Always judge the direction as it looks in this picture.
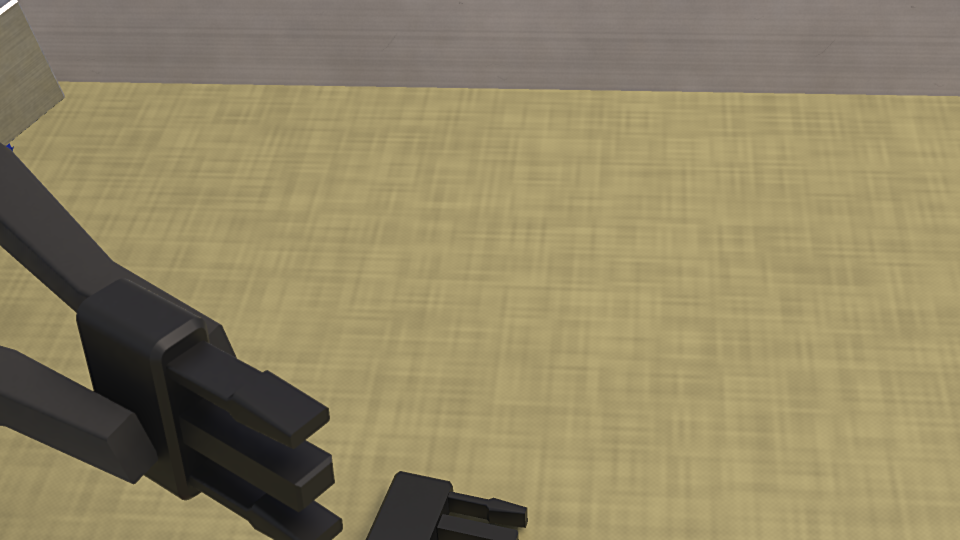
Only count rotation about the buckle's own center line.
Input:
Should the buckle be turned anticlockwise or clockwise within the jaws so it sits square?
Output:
Anticlockwise
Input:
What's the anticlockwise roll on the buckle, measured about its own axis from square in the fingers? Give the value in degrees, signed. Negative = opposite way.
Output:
-13
